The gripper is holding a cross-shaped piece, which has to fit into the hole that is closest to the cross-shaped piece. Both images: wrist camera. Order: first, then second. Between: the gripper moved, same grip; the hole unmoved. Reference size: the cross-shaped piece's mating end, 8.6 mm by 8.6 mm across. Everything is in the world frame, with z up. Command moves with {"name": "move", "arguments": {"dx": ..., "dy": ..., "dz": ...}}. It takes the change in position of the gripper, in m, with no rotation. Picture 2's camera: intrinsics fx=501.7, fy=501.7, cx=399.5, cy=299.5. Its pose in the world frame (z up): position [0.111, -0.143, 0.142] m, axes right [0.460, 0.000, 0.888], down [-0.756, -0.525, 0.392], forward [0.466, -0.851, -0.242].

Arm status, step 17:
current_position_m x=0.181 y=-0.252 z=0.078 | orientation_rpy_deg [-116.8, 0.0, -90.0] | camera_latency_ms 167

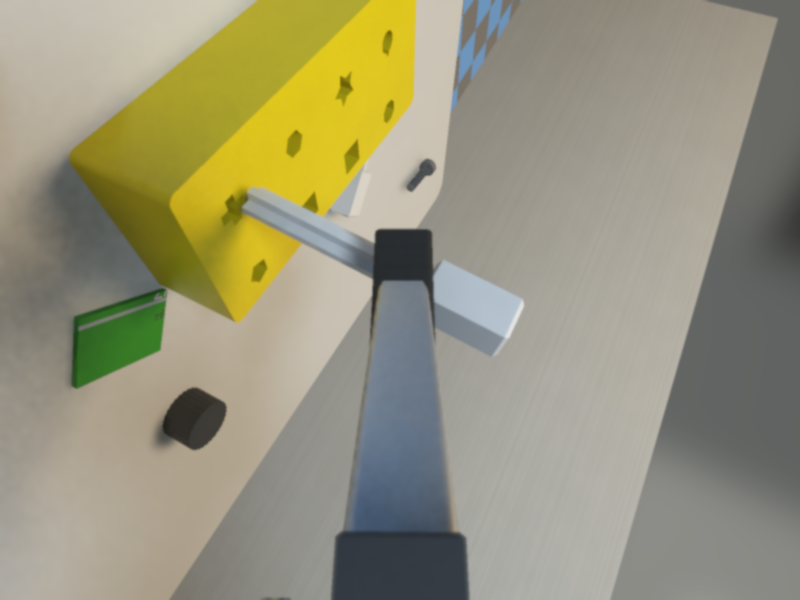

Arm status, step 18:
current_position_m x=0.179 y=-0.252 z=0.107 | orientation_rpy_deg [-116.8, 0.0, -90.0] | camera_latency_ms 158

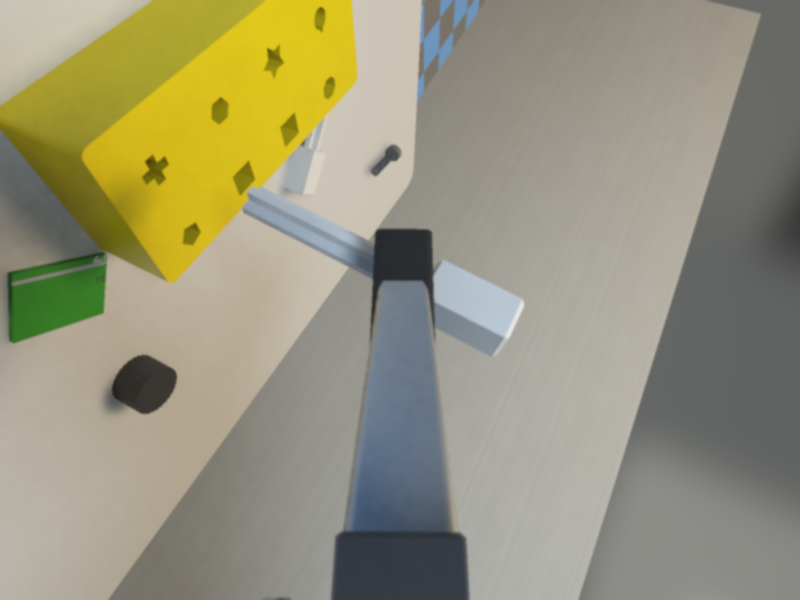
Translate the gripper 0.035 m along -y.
{"name": "move", "arguments": {"dx": 0.000, "dy": -0.035, "dz": 0.000}}
